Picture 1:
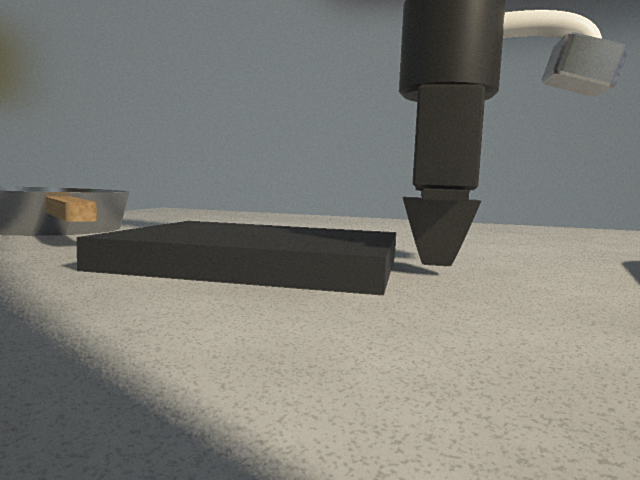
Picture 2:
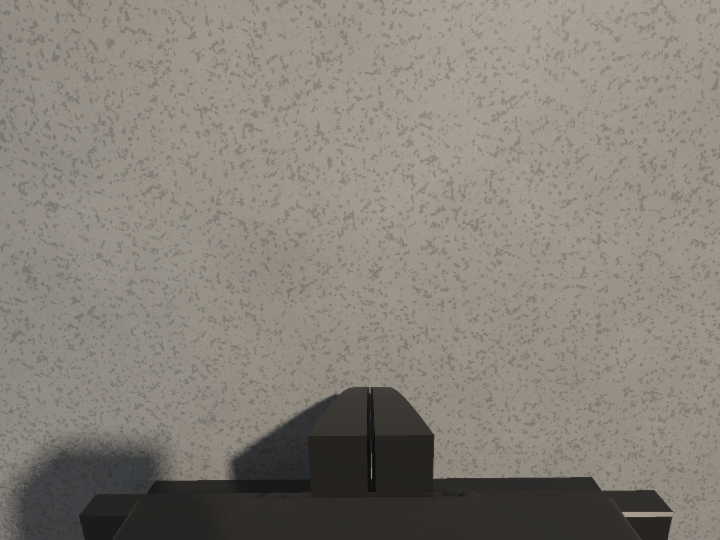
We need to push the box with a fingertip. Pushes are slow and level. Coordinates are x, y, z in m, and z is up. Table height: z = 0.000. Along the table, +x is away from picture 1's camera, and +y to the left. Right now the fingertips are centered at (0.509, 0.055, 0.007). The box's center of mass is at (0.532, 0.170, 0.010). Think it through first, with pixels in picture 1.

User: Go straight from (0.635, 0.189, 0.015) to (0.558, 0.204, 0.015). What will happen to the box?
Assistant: Center of mass: (261, 248)
Path: (253, 227) to (219, 235)
Looking along the push, its line passes 0.039 m right of the center of mass.
Pushing on the right turns it counterclockwise.
Answer: It slides, and turns counterclockwise by about 15° (seen from above).
